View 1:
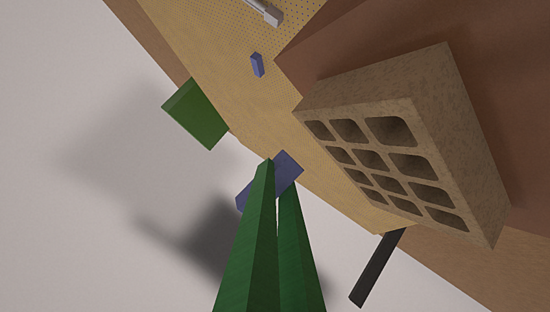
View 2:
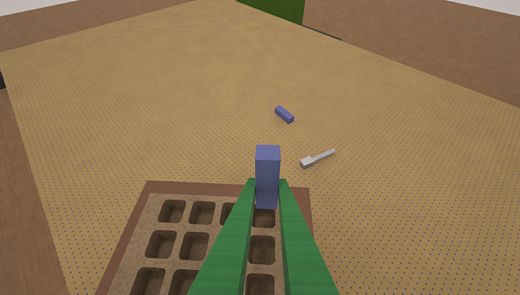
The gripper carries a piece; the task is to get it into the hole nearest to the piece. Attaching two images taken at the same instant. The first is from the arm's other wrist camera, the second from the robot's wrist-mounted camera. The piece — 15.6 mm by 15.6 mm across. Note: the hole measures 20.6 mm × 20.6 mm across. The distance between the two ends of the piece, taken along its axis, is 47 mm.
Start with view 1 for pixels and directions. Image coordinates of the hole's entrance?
x=319, y=130

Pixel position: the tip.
x=293, y=159

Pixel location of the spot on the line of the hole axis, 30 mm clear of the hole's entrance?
x=294, y=164

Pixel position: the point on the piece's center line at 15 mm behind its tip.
x=277, y=175

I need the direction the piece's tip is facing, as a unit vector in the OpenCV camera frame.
[0.70, -0.72, -0.02]

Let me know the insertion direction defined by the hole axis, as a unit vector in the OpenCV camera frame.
[0.61, -0.76, 0.23]

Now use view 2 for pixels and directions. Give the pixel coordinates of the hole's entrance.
x=263, y=215

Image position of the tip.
x=266, y=200

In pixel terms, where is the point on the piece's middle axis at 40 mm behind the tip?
x=267, y=160

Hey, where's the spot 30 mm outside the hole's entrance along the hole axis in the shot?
x=263, y=200

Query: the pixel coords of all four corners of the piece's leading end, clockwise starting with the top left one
x=257, y=193, x=276, y=193, x=276, y=209, x=256, y=208

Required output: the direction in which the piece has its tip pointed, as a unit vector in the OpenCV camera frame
[-0.01, 0.81, 0.58]

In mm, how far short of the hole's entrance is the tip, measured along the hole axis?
27.4 mm

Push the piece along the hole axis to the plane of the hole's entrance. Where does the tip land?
x=266, y=214

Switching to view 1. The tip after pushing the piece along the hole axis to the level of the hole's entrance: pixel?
x=316, y=128

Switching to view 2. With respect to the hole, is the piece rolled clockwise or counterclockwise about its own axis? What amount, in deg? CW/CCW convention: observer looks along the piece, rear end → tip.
Counterclockwise, 1°

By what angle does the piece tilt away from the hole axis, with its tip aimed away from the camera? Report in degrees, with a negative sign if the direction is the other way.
-15

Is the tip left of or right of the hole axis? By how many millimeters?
Right, 2.3 mm

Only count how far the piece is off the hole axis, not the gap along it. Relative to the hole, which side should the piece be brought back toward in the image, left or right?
Left

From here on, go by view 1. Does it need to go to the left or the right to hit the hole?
right

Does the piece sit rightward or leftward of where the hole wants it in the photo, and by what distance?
Leftward, 2.6 mm
